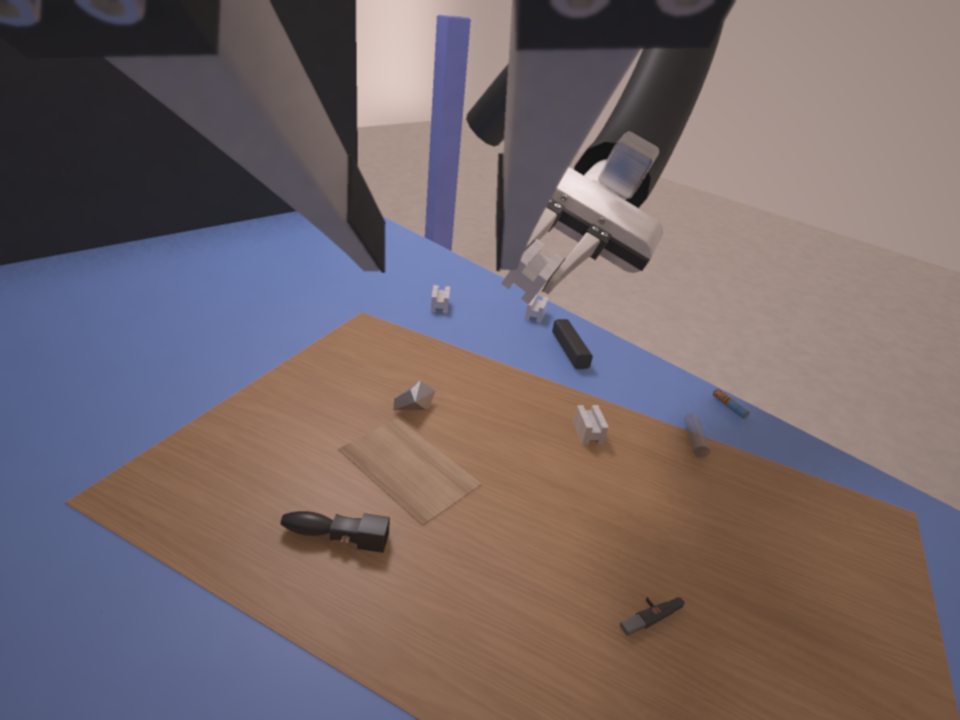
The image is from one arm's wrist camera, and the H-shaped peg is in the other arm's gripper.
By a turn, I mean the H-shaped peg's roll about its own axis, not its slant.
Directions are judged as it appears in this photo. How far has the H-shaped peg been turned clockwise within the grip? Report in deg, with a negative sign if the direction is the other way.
7
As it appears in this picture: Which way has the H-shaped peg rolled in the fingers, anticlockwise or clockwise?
clockwise
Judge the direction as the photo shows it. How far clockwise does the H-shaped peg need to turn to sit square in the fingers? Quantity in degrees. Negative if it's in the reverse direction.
-7
